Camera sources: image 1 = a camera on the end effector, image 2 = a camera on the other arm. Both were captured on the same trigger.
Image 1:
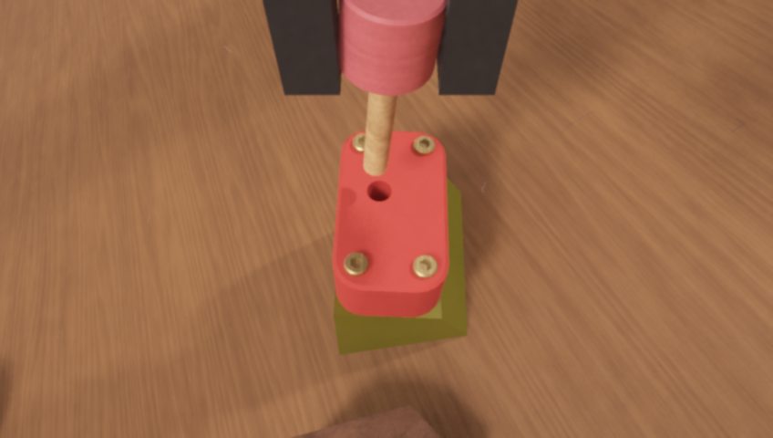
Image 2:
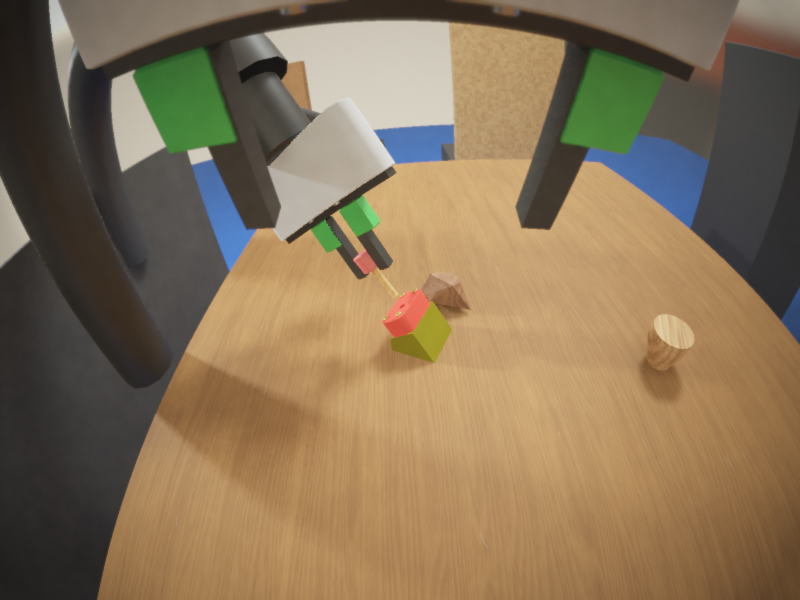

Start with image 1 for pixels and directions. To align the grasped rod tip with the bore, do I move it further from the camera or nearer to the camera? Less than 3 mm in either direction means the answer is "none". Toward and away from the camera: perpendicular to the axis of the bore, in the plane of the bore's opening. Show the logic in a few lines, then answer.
Image 1: tip at (375, 165), bore at (379, 191)
Image 2: tip at (395, 295), bore at (402, 306)
Let g be the gap along the axis, d the offset away from image 1's camera, and s the offset to the right in image 1
s ≈ -1.0 mm
In image 1 it looks 5.6 mm out along the axis: 0.53 g + 0.85 d + 0.01 s = 5.6
In image 2 it looks 10.2 mm out along the axis: 0.94 g - 0.24 d + 0.23 s = 10.2
Solving: g = 11.0 mm, d = -0.3 mm
So: none
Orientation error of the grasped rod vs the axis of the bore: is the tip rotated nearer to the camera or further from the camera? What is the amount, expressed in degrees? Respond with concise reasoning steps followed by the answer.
If it were straight, the grasped rod would be seen about 35° from end-on
It's seen about 36° from end-on
Its tail end leans 36 - 35 = 1° further from the camera, so its tip points nearer to the camera
So: nearer, 1 degree
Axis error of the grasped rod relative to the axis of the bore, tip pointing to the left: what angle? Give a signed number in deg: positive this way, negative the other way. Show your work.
Tip at (375, 165)
30 mm back along its center line: (386, 65)
If it were straight, that would be at (378, 67)
The difference has a component of 8.0 px to the right
At about 5.69 px/mm, that's 8.0 / 5.69 = 1.4 mm
Its tail end leans asin(1.4 / 30) = 3° that way, so its tip points to the left
So: 3
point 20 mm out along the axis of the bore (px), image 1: (381, 139)
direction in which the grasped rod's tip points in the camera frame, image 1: [-0.08, 0.51, 0.86]
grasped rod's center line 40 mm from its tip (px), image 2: (366, 259)
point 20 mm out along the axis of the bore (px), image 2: (388, 288)
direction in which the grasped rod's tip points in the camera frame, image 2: [0.61, 0.74, 0.29]
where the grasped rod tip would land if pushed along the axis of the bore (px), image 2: (403, 305)
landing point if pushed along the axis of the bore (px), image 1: (374, 192)
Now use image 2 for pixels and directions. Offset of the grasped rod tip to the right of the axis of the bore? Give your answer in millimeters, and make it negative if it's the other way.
1.0
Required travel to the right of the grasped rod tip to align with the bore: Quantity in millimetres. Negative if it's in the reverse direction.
-1.0
